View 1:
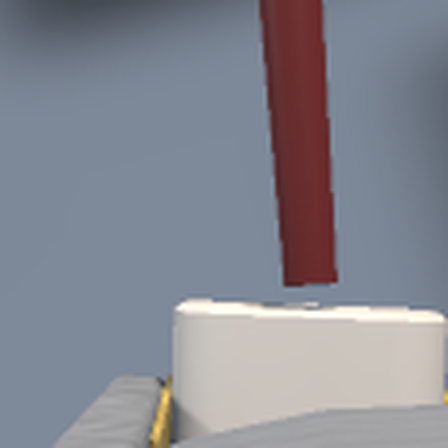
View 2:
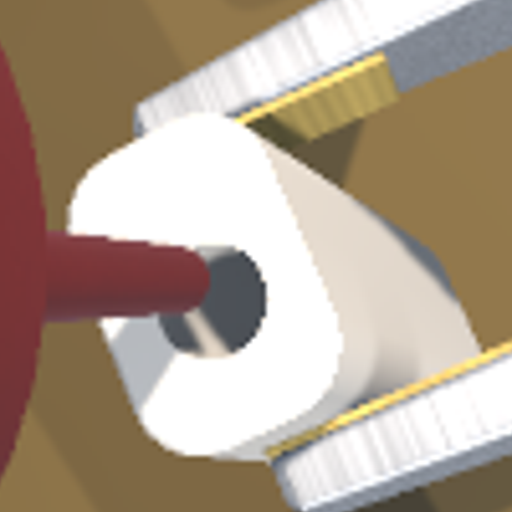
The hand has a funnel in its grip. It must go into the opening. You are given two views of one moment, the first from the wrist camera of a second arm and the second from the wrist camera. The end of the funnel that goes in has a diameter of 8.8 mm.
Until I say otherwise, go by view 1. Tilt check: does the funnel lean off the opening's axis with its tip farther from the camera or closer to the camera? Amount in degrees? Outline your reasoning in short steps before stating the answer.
If it were straight, the funnel would be seen about 89° from end-on
It's seen about 92° from end-on
Its tail end leans 92 - 89 = 3° farther from the camera, so its tip points closer to the camera
So: 3° closer
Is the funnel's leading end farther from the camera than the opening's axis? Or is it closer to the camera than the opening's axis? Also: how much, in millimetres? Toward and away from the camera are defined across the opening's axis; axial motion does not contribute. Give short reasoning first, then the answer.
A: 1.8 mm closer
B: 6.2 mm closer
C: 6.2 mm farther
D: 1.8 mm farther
View 1: tip at x=310, y=284, opening at x=288, y=307
View 2: tip at x=177, y=279, opening at x=211, y=301
Let g be the gap along the axis, d the offset away from view 1's camera, and s the offset to the right in view 1
s ≈ 2.7 mm
In view 1 it looks 3.0 mm out along the axis: 1.0 g + 0.03 d = 3.0
In view 2 it looks 4.0 mm out along the axis: 0.38 g + 0.71 d + 0.6 s = 4.0
Solving: g = 2.9 mm, d = 1.8 mm
So: D
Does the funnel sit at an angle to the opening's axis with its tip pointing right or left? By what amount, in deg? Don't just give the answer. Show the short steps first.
Tip at x=310, y=284
30 mm back along its center line: x=294, y=53
If it were straight, that would be at x=321, y=50
The difference has a component of 26.4 px left
At about 7.76 px/mm, that's 26.4 / 7.76 = 3.4 mm
Its tail end leans asin(3.4 / 30) = 7° that way, so its tip points right
So: 7° right
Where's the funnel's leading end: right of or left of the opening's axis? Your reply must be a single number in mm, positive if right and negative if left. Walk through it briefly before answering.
Tip at x=310, y=284, opening at x=288, y=307
Gap along the axis ≈ 3.0 mm
Pushed straight in, it lands at x=309, y=307
Its miss has a component of 21.0 px right
Scale that way ≈ 7.71 px/mm
Offset = 21.0 / 7.71 = 2.7 mm
So: 2.7
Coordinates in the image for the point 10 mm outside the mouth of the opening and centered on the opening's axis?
x=292, y=229
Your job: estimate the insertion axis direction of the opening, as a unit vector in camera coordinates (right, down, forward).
[-0.04, 1.00, 0.08]
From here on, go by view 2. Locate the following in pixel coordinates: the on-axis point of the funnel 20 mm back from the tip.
x=95, y=277
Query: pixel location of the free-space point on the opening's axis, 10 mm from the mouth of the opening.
x=174, y=289
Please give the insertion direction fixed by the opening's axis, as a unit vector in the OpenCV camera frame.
[0.39, 0.03, 0.92]
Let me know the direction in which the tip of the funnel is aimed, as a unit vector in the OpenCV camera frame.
[0.39, -0.09, 0.92]
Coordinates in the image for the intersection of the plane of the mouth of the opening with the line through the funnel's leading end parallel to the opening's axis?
x=188, y=283
